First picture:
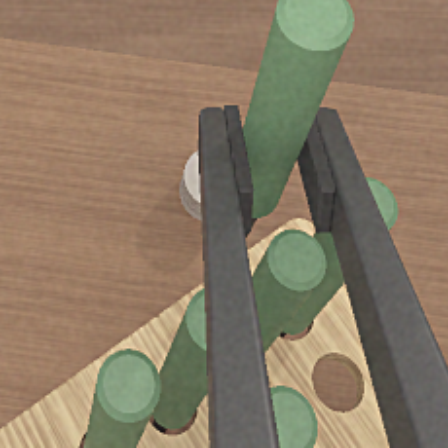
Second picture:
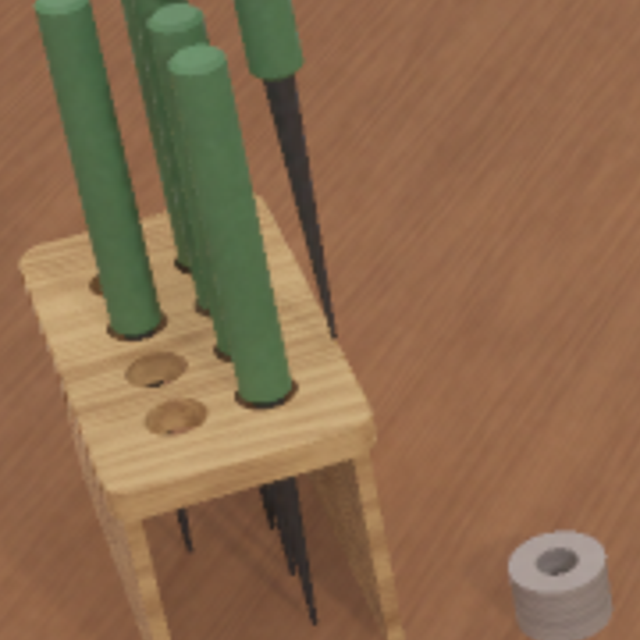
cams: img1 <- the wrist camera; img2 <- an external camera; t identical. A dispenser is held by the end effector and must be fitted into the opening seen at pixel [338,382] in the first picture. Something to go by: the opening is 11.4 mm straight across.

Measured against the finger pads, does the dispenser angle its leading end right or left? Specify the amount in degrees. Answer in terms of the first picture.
0°
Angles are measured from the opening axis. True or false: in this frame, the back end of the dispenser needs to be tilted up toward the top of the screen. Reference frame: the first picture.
True
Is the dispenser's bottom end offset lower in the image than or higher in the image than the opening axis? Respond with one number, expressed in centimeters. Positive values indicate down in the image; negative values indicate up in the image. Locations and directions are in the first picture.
-2.21
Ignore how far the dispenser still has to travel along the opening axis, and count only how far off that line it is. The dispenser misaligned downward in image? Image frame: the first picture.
No
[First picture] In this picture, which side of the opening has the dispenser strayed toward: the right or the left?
It has strayed toward the left.
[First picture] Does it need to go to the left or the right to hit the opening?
right
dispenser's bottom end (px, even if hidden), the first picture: [226, 268]
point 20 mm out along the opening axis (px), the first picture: [362, 360]
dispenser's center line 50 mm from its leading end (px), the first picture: [250, 198]
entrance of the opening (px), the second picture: [176, 417]
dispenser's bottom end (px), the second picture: [334, 337]
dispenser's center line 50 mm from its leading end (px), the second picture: [281, 89]
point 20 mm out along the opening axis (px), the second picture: [154, 323]
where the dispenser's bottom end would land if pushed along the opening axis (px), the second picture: [336, 349]
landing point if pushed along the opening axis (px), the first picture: [224, 271]
